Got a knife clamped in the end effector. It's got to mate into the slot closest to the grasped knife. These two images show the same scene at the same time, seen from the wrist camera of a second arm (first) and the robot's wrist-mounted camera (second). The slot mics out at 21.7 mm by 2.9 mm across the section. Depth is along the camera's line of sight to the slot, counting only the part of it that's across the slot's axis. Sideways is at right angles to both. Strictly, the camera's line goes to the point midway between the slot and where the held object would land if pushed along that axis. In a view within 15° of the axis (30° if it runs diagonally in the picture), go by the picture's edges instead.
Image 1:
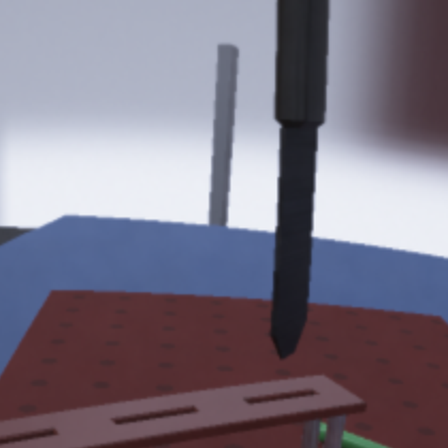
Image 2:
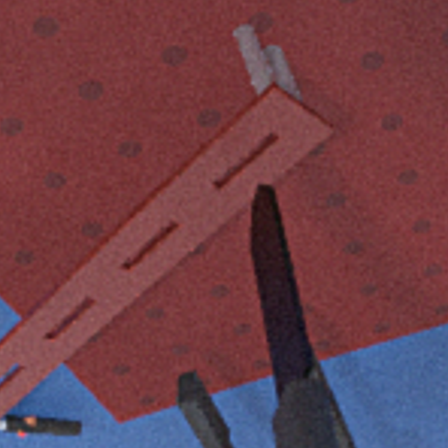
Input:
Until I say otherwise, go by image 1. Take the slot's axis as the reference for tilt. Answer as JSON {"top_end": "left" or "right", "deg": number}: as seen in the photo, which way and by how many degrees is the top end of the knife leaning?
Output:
{"top_end": "left", "deg": 2.4}
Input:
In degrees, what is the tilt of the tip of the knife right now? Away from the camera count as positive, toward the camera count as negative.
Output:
-1.8°
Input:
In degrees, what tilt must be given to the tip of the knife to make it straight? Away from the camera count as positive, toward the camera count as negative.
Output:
+1.8°
